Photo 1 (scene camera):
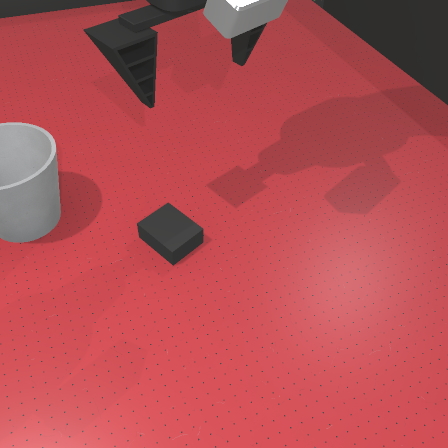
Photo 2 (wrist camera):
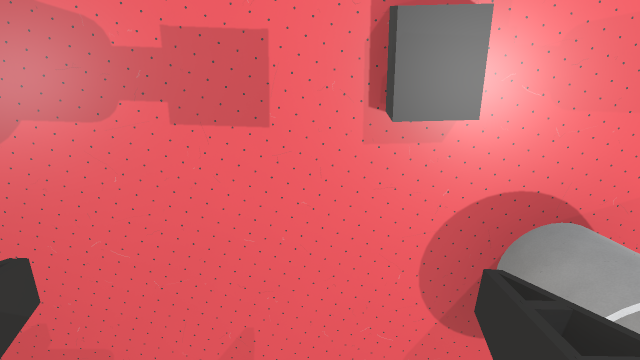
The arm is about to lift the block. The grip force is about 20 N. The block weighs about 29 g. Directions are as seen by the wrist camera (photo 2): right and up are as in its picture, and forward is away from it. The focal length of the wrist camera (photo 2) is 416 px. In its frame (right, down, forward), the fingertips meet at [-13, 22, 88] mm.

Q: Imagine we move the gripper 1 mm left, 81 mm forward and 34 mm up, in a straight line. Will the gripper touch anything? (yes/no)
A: no
